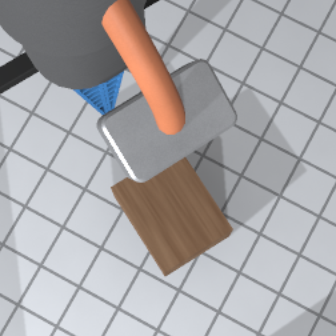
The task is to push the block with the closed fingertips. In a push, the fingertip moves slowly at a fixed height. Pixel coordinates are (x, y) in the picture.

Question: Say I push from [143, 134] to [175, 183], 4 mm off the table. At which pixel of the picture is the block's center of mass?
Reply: [171, 212]

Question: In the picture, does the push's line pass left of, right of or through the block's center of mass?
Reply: Right of it

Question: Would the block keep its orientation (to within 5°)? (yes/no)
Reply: no
